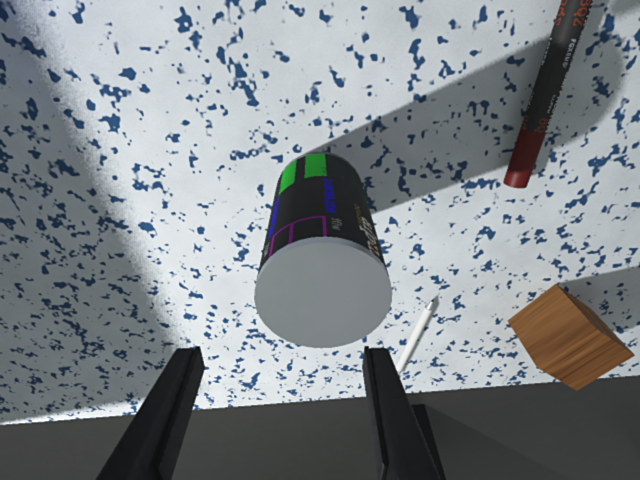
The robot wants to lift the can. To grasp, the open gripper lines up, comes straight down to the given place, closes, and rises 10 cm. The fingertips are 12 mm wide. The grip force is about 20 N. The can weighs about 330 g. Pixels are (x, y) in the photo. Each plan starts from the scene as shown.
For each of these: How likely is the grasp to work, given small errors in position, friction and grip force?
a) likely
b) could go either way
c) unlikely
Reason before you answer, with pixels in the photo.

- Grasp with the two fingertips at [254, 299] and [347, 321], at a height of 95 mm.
Way in: clear.
The fingers overlap it by 27 mm from their tips.
They meet a corner or a slope.
That's too steep for friction to hold.
Answer: c

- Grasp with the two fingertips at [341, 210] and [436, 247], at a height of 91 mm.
Way in: a finger hits the can at [338, 251].
Answer: c
